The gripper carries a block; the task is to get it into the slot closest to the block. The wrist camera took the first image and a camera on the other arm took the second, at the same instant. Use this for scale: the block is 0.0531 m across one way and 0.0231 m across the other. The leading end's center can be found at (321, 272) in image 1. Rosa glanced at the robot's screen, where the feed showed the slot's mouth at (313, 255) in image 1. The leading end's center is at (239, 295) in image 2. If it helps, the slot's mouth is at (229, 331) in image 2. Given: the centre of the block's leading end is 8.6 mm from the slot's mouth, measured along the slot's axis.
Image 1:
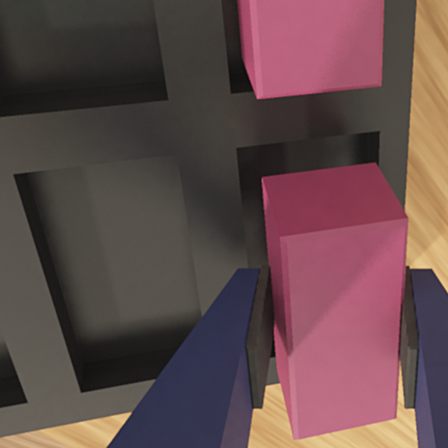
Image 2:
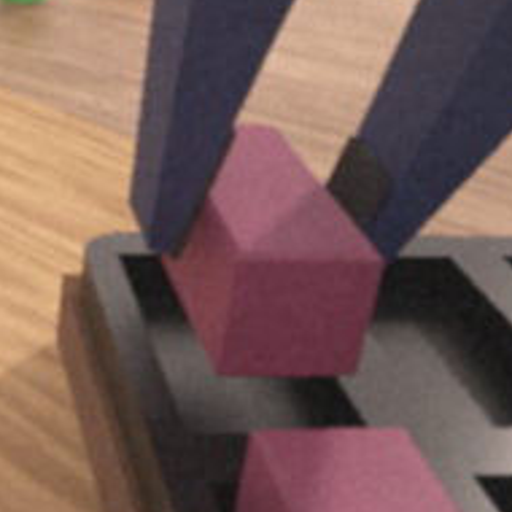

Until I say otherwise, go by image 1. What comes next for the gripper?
It's lined up and straight, so push it straight in.
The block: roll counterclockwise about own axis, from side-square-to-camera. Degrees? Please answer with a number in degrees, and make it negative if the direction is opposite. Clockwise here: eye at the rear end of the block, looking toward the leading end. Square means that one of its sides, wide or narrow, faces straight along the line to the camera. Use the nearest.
-15
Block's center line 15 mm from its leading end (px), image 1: (337, 316)
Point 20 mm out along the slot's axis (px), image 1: (333, 311)
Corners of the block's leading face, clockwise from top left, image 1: (266, 178), (369, 165), (365, 347), (280, 363)
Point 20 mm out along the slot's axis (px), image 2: (246, 234)
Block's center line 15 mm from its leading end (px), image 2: (252, 220)
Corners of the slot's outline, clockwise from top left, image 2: (116, 253), (260, 254), (370, 430), (188, 433)
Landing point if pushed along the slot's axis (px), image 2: (231, 336)
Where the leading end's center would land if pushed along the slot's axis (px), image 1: (313, 249)
